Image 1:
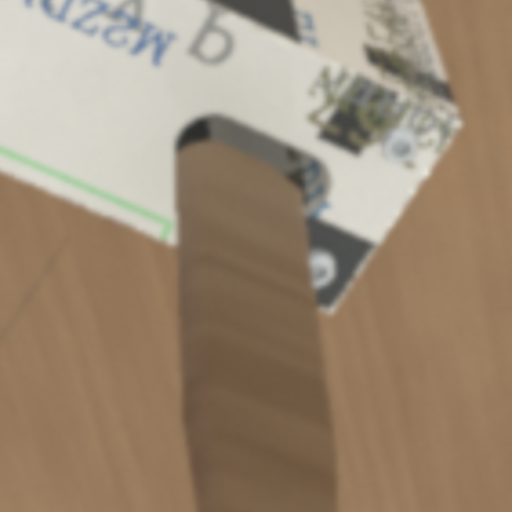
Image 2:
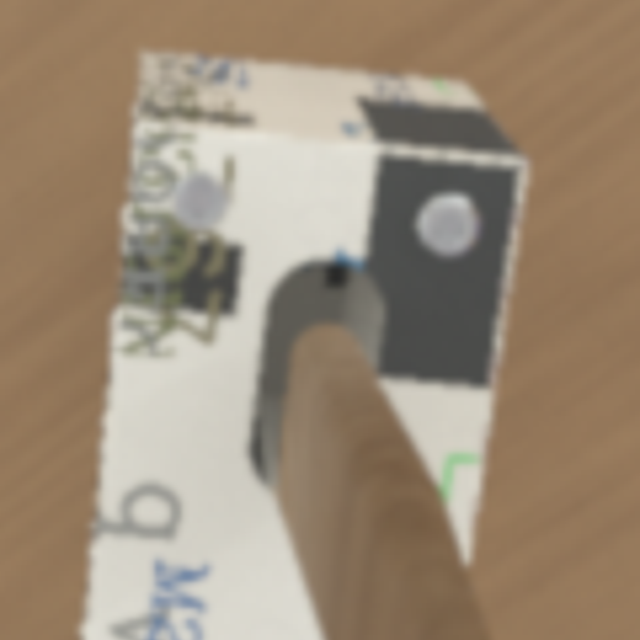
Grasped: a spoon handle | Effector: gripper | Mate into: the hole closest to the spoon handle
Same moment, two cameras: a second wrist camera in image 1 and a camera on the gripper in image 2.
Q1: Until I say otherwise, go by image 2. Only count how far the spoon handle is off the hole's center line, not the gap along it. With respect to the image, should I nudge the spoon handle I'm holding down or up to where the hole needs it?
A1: up
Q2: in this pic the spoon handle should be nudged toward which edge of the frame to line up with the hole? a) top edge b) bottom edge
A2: a
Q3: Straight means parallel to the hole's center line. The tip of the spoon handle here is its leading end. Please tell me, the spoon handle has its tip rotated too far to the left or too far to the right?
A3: Too far to the left.
